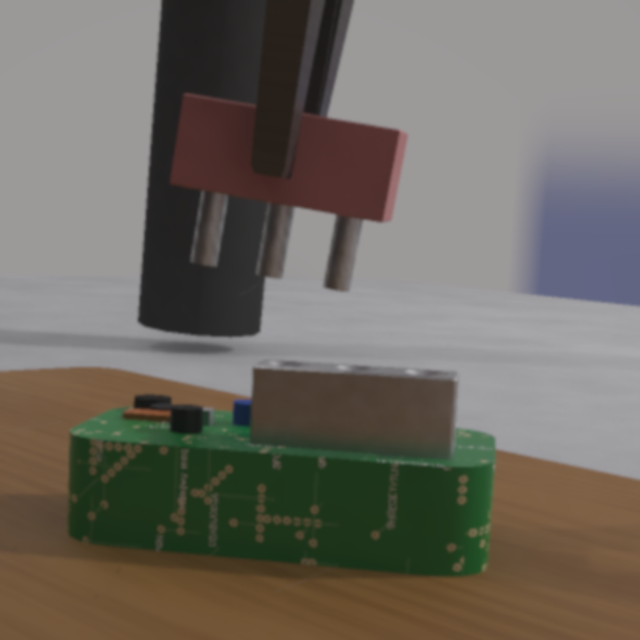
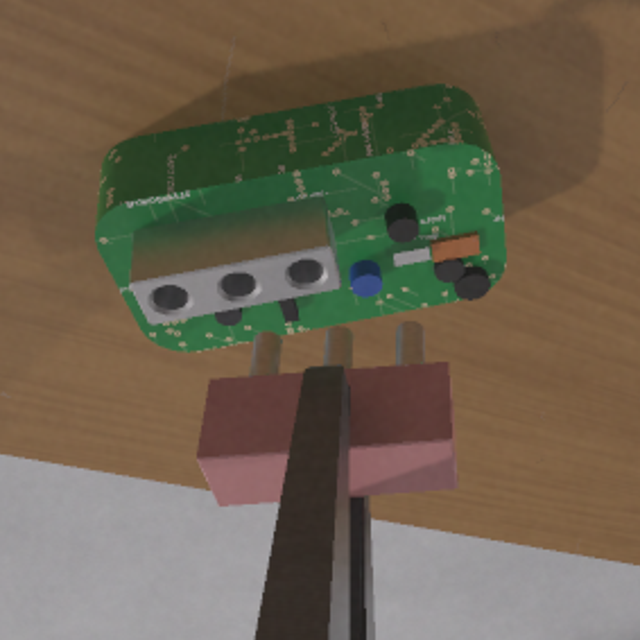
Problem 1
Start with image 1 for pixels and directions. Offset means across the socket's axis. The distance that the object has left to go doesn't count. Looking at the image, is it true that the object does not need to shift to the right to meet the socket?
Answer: No
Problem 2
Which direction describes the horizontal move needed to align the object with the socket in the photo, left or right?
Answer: Right
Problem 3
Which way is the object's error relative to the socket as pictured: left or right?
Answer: Left
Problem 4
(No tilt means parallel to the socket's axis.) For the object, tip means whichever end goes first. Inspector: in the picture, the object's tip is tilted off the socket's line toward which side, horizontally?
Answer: Left
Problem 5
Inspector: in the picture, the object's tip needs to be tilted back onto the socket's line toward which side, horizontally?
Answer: Right
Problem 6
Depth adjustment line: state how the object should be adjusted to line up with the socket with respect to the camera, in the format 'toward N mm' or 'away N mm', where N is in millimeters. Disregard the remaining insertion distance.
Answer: toward 3.1 mm
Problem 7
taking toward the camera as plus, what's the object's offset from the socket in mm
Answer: -3.1 mm
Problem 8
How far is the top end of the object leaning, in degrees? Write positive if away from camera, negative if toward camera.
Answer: -3°
